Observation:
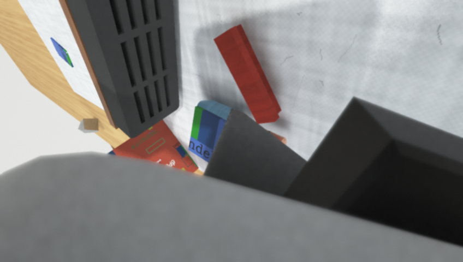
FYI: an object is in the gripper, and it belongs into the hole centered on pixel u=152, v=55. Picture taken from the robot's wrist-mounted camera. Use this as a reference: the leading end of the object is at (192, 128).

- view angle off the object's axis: 55.1 deg
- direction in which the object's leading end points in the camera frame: [-0.79, -0.42, 0.45]
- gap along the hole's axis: 36.7 mm
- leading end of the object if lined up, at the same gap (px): (206, 92)
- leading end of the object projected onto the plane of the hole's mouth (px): (143, 90)
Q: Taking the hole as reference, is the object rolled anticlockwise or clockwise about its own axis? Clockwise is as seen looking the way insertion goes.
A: clockwise
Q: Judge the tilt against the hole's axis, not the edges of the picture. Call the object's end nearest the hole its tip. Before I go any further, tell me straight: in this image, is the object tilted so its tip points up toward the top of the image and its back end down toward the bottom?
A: No
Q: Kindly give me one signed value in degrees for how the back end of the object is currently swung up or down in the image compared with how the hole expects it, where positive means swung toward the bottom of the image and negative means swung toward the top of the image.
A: -6.7°
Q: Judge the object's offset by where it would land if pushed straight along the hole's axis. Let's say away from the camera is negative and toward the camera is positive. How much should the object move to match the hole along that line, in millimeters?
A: +10.1 mm
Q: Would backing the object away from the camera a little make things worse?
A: Yes
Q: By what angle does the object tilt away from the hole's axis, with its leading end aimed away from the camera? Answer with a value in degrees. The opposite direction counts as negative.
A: 8.1
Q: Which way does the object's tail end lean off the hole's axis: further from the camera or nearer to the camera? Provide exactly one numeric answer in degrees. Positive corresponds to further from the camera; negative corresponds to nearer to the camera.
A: -8.1
